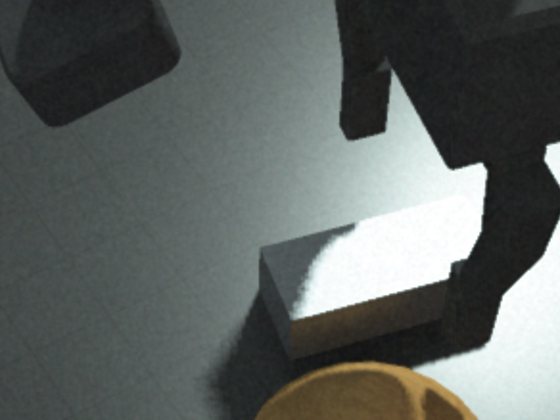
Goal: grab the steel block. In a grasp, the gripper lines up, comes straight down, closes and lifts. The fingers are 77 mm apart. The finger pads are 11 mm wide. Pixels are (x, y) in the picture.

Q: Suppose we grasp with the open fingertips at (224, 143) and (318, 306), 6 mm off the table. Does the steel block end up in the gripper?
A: No
